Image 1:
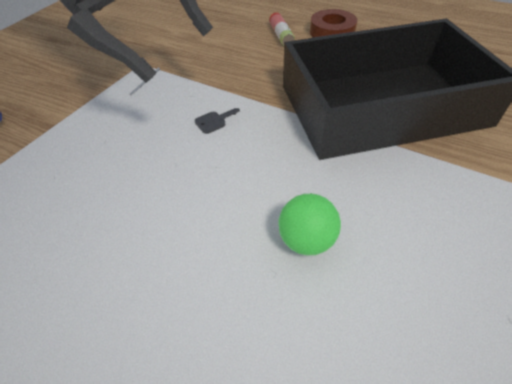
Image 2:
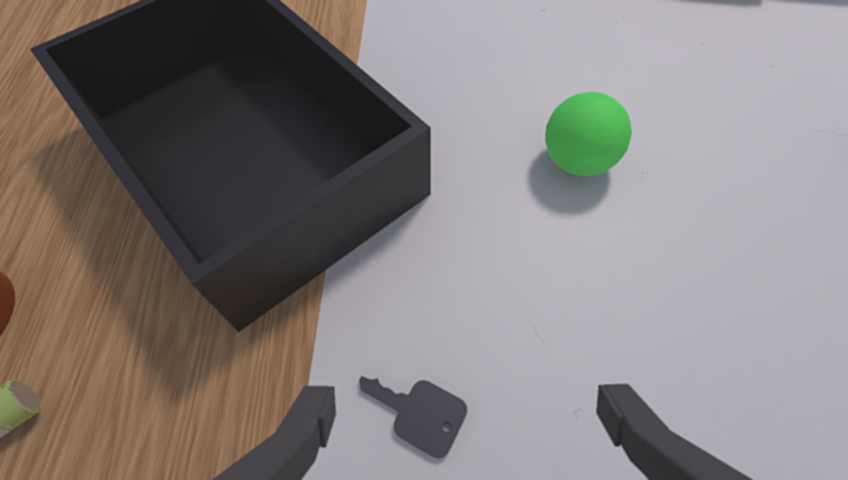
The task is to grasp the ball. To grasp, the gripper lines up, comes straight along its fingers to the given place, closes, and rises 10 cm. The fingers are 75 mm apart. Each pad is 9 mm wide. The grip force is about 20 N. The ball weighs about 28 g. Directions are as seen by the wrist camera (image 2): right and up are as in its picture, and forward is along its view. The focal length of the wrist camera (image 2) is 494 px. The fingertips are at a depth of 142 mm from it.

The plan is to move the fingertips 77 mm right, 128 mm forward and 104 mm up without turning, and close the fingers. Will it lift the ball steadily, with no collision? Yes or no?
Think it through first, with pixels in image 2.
Open fingertips: (518, 135) and (655, 133)
Their height above the table: 22 mm
Way in: clear.
The fingers overlap it by 22 mm from their tips.
Width at the pads: 44 mm
Once gripped, the pads press on it about 5° from head-on.
Weight: about 28 g
Center of mass: (587, 134)
The pads can hold that.
Answer: Yes
